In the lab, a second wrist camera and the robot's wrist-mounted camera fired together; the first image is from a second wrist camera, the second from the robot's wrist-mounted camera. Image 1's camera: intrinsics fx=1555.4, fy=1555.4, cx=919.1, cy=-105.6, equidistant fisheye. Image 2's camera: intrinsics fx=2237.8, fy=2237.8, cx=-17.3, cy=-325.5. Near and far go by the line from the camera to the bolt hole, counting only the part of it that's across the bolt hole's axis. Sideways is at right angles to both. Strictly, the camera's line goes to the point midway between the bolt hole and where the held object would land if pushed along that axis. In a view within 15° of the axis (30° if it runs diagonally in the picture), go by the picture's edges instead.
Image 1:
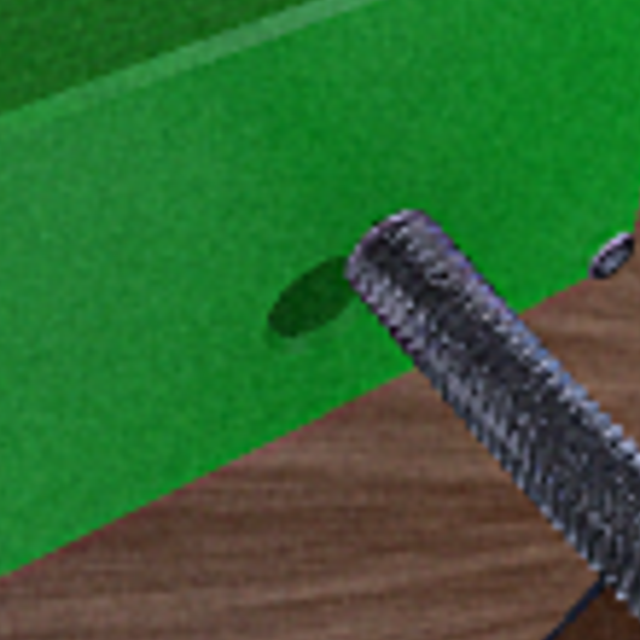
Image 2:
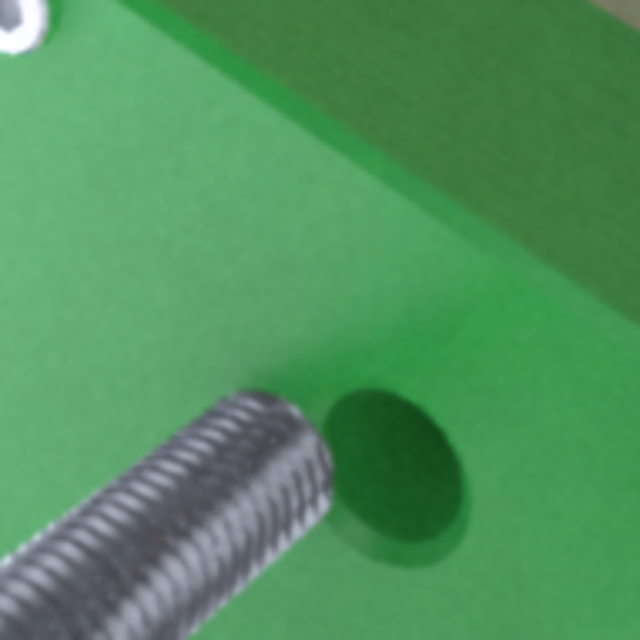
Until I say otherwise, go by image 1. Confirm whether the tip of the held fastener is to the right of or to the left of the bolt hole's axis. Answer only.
right

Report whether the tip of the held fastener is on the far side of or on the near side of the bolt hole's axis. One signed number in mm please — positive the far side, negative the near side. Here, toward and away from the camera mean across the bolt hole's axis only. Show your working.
Image 1: leading end at (388, 247), bolt hole at (322, 305)
Image 2: leading end at (272, 456), bolt hole at (381, 473)
Let g be the gap along the axis, d the offset away from image 1's camera, and s the offset to the right in image 1
s ≈ 8.0 mm
In image 1 it looks -0.5 mm out along the axis: 0.86 g + 0.5 d - 0.02 s = -0.5
In image 2 it looks 4.8 mm out along the axis: 0.64 g - 0.57 d + 0.52 s = 4.8
Solving: g = 0.2 mm, d = -0.9 mm
=> -0.9
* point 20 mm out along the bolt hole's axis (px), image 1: (453, 467)
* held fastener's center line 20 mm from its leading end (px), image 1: (522, 405)
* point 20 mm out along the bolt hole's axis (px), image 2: (211, 623)
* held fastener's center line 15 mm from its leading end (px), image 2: (144, 561)
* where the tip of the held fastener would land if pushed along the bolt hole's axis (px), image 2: (273, 456)
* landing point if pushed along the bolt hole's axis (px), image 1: (387, 245)
